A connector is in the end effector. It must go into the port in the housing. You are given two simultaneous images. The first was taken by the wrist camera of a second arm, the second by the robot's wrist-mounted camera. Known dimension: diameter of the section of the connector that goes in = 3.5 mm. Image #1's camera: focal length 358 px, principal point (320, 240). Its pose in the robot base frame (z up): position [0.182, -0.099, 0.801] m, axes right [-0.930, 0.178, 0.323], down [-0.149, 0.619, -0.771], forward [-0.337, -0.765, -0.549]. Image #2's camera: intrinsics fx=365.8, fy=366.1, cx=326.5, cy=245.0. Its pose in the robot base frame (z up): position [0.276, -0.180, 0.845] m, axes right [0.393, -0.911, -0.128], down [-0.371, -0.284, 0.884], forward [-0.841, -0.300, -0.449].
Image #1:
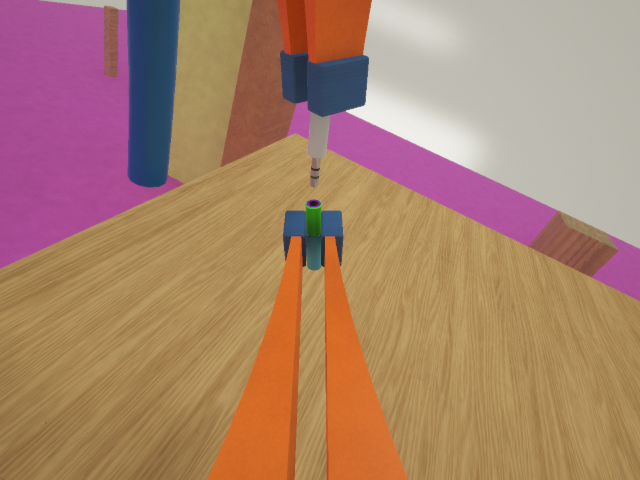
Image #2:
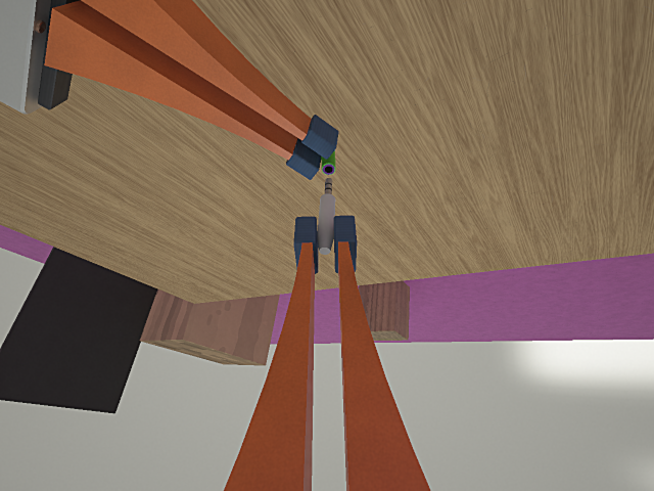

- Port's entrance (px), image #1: (313, 203)
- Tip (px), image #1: (313, 185)
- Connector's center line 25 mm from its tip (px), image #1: (319, 126)
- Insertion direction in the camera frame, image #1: [0.00, 0.78, 0.63]
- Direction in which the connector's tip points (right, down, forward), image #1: [-0.09, 0.78, 0.62]
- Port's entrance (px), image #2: (328, 169)
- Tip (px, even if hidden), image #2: (328, 179)
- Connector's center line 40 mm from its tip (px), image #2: (325, 242)
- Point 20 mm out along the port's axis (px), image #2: (329, 194)
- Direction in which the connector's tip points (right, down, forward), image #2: [0.04, -0.76, 0.64]
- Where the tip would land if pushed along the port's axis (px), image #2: (328, 169)
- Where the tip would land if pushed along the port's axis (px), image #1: (314, 203)
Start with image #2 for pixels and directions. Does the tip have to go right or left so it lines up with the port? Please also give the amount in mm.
0.0 mm
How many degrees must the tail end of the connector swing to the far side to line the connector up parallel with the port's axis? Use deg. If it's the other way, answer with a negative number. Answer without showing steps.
-4
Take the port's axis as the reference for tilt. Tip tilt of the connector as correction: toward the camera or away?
As correction, the tip should be tilted 4° away from the camera.
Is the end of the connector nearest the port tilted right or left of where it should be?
right
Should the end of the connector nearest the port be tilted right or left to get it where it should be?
left
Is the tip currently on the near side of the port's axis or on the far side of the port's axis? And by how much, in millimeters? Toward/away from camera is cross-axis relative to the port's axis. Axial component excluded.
Far side, 0.2 mm
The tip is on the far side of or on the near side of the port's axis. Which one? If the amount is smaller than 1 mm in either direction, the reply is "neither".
neither
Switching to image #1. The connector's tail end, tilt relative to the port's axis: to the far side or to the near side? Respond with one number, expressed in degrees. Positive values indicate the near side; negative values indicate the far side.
0
